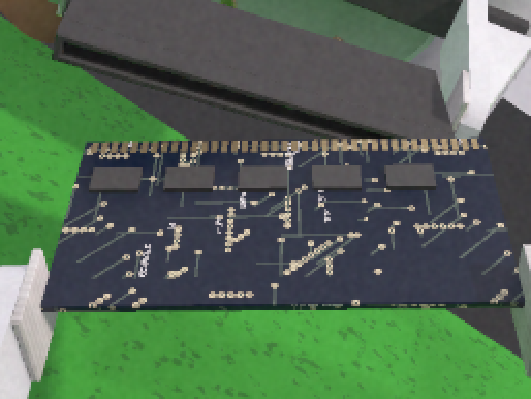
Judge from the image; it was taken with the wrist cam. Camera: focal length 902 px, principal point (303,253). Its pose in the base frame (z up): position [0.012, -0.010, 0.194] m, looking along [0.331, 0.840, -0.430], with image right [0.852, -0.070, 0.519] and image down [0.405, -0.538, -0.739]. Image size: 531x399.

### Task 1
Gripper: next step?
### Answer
Tilt the held PCB's tail end 6° towards the camera, pivoting on its leading end. Turn it 19° clockwise, as seen from its tail end. Shift the held PCB 4.5 mm left and 5.4 mm towards the camera. Then slide it straight in.
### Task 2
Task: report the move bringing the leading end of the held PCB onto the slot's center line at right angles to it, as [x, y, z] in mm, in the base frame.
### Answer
[-6.6, -0.2, 2.4]
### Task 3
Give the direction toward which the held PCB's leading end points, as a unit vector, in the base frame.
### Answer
[-0.04, 0.98, 0.19]
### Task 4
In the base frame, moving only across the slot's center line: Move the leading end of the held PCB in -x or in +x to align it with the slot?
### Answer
-x
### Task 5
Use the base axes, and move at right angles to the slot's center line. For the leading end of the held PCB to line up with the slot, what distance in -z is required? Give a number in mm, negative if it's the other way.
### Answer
-2.4
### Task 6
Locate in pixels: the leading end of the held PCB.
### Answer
(285,142)
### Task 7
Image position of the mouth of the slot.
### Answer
(263,107)
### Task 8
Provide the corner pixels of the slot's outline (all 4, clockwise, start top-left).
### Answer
(68,45), (444,154), (439,164), (66,56)
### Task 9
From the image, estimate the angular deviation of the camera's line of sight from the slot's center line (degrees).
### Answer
28°
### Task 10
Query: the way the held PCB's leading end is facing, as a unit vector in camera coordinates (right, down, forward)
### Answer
[-0.01, -0.69, 0.73]
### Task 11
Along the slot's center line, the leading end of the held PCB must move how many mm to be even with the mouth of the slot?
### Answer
4.3 mm
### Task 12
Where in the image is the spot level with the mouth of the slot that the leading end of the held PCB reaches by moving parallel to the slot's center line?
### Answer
(285,131)
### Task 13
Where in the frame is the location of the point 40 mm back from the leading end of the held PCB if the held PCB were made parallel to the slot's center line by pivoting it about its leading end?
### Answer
(285,265)
